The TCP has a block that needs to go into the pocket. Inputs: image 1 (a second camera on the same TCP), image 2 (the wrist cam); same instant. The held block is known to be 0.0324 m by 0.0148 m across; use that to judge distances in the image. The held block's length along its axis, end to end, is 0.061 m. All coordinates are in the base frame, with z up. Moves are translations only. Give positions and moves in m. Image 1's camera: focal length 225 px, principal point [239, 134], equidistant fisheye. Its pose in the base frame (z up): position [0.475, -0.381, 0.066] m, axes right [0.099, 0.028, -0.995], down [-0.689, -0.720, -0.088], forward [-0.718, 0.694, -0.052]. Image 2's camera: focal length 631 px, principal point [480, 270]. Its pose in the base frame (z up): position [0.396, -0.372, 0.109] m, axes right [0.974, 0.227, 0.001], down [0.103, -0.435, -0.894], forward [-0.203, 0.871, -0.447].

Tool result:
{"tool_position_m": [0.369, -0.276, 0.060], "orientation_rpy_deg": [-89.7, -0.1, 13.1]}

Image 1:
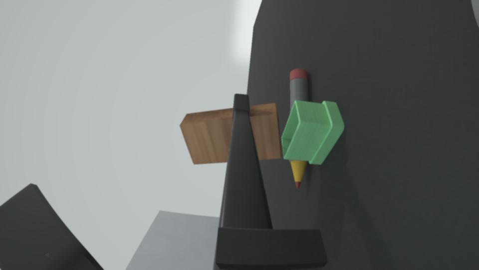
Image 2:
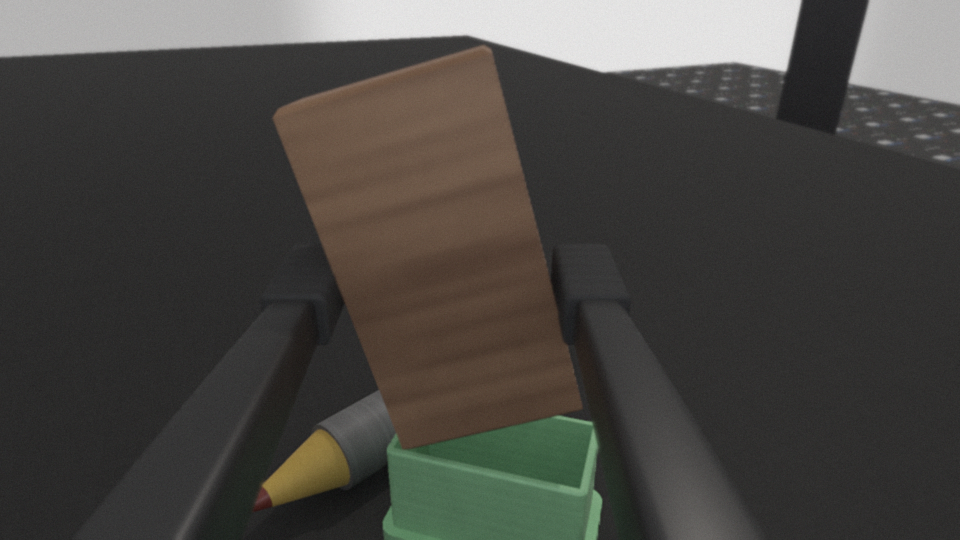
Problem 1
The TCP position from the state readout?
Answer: [0.369, -0.276, 0.060]
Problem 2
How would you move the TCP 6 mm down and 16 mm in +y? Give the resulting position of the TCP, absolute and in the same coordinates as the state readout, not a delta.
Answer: [0.369, -0.260, 0.054]
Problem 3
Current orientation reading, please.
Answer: [-89.7, -0.1, 13.1]
